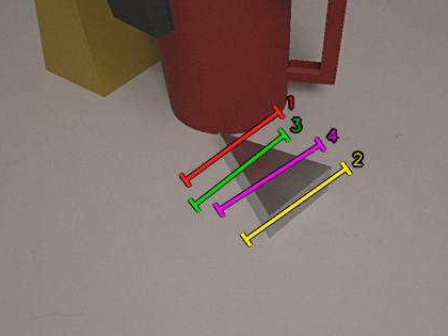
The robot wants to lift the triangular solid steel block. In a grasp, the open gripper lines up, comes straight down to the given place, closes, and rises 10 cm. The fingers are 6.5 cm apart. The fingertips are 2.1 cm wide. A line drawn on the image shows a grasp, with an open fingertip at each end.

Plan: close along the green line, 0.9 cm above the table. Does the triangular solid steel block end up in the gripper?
Yes.
